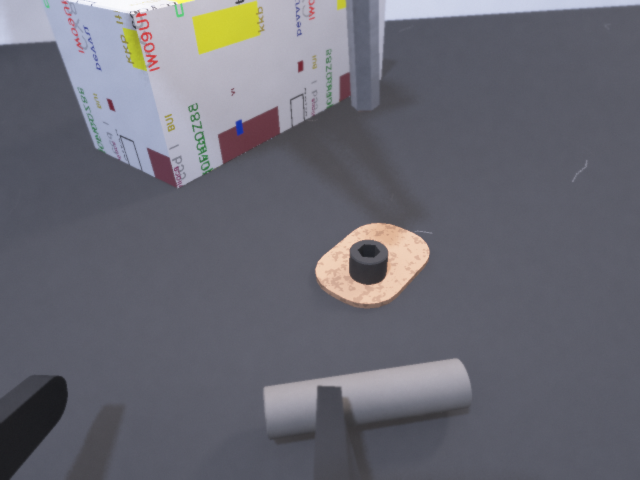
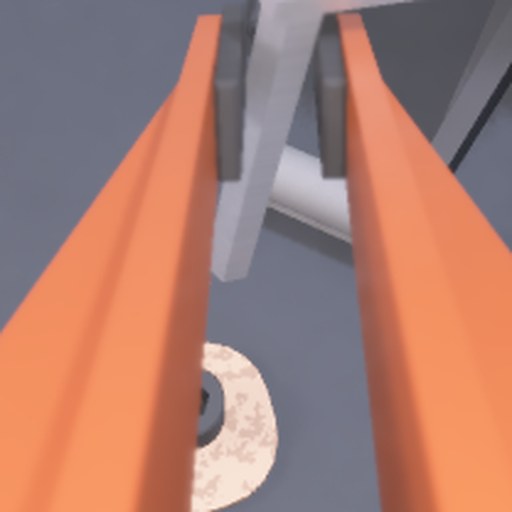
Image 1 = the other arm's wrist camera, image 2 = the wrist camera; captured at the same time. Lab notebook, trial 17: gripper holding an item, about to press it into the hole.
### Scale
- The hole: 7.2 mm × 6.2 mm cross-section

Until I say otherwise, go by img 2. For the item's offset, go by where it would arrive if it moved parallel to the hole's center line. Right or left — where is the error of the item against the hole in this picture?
Right
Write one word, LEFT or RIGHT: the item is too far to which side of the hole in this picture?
RIGHT
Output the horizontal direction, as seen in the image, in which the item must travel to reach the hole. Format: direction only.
left
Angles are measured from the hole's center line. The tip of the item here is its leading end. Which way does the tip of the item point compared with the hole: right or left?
Left
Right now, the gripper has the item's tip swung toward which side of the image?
Left
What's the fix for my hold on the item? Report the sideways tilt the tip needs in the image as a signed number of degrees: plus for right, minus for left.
6°
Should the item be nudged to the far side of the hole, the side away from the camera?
No
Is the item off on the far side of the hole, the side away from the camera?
Yes
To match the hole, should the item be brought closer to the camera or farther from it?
Closer
